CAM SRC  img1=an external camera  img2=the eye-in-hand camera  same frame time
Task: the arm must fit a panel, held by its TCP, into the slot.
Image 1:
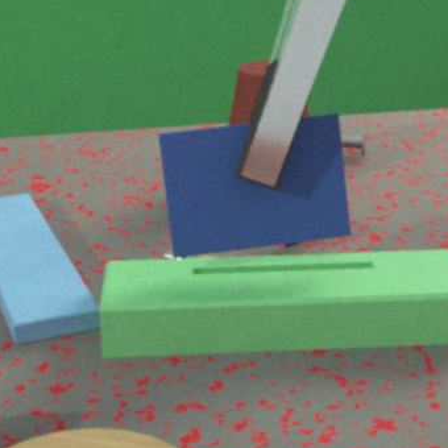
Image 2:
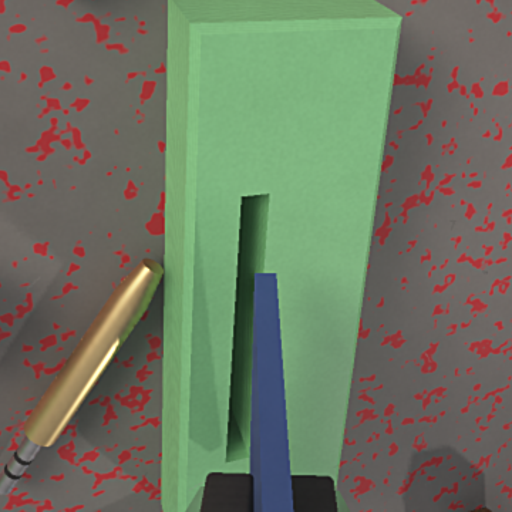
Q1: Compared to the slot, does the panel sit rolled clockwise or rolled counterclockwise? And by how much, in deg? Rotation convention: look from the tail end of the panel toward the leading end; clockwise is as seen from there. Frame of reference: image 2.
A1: counterclockwise, 3 degrees
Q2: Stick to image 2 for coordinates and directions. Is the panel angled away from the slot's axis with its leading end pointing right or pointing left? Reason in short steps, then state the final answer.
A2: Leading end at [260, 401]
10 mm back along its center line: [262, 456]
If it were straight, that would be at [281, 450]
The difference has a component of 19.4 px left
At about 6.79 px/mm, that's 19.4 / 6.79 = 2.9 mm
Its tail end leans asin(2.9 / 10) = 17° that way, so its leading end points right
Answer: right
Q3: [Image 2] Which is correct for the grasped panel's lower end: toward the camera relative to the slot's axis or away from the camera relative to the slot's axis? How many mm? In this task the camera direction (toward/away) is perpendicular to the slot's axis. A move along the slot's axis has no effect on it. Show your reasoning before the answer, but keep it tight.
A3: Image 2: leading end at [260, 401], slot at [245, 338]
Image 1: leading end at [262, 246], slot at [283, 268]
Let g be the gap along the axis, d the offset away from image 2's camera, and s the offset to the right in image 2
s ≈ -1.7 mm
In image 2 it looks 9.8 mm out along the axis: 0.7 g + 0.72 d + 0.01 s = 9.8
In image 1 it looks 6.5 mm out along the axis: 0.91 g - 0.19 d - 0.38 s = 6.5
Solving: g = 7.7 mm, d = 6.1 mm
Answer: away, 6.1 mm
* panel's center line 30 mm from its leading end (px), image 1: [251, 147]
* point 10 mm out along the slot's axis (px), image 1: [283, 237]
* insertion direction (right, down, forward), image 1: [0.01, 0.93, 0.38]
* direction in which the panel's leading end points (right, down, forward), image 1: [0.11, 0.99, 0.11]
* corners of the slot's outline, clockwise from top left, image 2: [241, 196], [269, 193], [249, 457], [225, 462]
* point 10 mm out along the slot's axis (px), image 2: [264, 381]
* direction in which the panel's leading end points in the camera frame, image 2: [-0.05, -0.47, 0.88]
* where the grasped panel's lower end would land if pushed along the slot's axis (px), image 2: [247, 368]
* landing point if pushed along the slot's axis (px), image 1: [262, 269]
